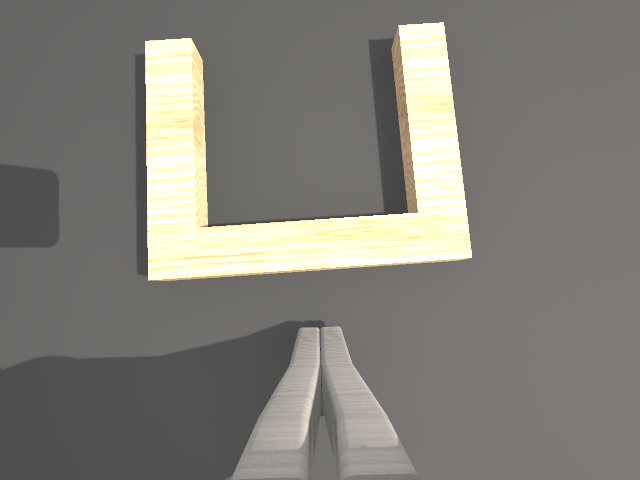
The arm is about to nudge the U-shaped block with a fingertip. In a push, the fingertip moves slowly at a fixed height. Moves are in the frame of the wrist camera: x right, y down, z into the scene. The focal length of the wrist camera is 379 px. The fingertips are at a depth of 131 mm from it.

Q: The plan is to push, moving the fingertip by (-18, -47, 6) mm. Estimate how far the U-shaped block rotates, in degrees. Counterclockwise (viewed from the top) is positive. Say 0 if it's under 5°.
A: -12

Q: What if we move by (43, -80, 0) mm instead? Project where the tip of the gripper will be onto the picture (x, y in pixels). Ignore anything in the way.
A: (444, 118)
